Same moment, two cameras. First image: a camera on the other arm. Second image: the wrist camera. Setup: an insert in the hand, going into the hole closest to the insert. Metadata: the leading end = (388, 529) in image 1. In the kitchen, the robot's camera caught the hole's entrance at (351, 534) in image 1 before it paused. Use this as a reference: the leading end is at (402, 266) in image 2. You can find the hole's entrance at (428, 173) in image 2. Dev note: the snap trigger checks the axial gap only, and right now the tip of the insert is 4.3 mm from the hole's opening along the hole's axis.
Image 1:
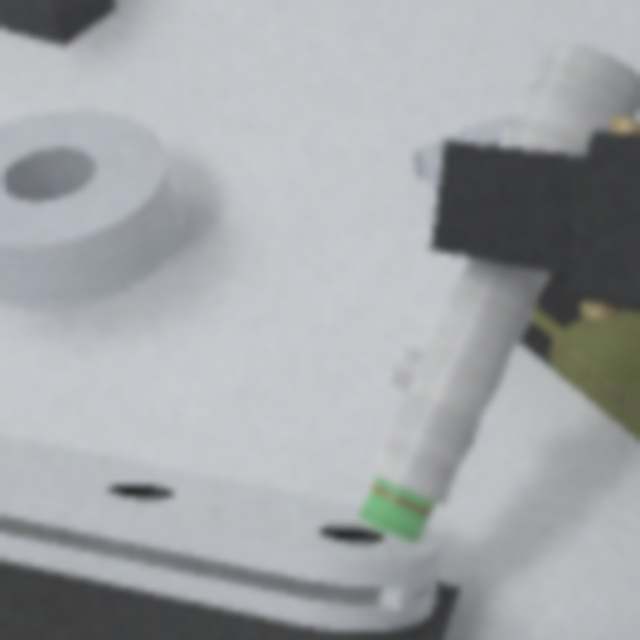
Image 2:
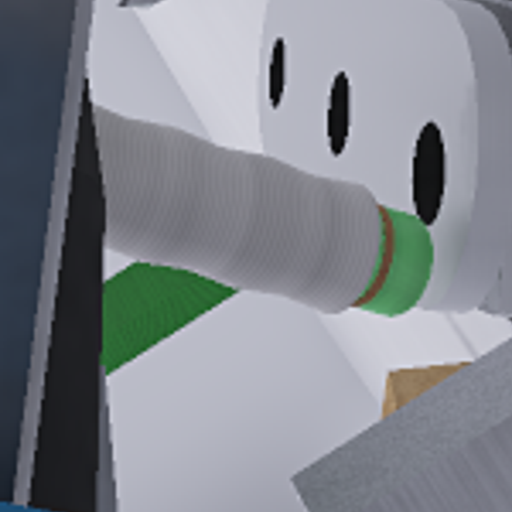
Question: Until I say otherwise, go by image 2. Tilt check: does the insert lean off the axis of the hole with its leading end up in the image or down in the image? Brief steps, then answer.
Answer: Leading end at (402, 266)
30 mm back along its center line: (131, 186)
If it were straight, that would be at (98, 241)
The difference has a component of 59.1 px up in the image
At about 10.65 px/mm, that's 59.1 / 10.65 = 5.5 mm
Its rear end leans asin(5.5 / 30) = 11° that way, so its leading end points down in the image
Final answer: down
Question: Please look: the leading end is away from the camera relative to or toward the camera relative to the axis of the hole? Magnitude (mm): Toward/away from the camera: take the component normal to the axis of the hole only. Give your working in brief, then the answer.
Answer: Image 2: leading end at (402, 266), hole at (428, 173)
Image 1: leading end at (388, 529), hole at (351, 534)
Let g be the gap along the axis, d the offset away from image 2's camera, and s the offset downward in image 2
s ≈ 9.3 mm
In image 2 it looks 2.0 mm out along the axis: 0.95 g + 0.3 d - 0.01 s = 2.0
In image 1 it looks 5.4 mm across the axis (right is positive): -1.0 d - 0.09 s = 5.4
Solving: g = 4.2 mm, d = -6.2 mm
Final answer: toward, 6.2 mm
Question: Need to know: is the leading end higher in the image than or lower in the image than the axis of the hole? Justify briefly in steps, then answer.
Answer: Leading end at (402, 266), hole at (428, 173)
Gap along the axis ≈ 4.3 mm
Pushed straight in, it lands at (445, 269)
Its miss has a component of 94.1 px down in the image
Scale that way ≈ 10.07 px/mm
Offset = 94.1 / 10.07 = 9.3 mm
Final answer: lower
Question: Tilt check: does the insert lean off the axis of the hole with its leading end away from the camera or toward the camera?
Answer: away
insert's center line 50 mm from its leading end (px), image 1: (524, 232)
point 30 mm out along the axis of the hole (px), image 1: (374, 350)
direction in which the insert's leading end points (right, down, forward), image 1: [-0.42, 0.91, 0.00]
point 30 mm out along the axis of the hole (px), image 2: (138, 150)
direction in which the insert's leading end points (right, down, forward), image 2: [0.91, 0.30, 0.28]
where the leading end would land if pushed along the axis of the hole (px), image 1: (384, 556)
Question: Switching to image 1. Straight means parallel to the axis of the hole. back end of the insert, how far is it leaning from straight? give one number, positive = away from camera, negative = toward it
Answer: +10°
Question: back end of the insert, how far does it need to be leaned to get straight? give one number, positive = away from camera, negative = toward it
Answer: -10°
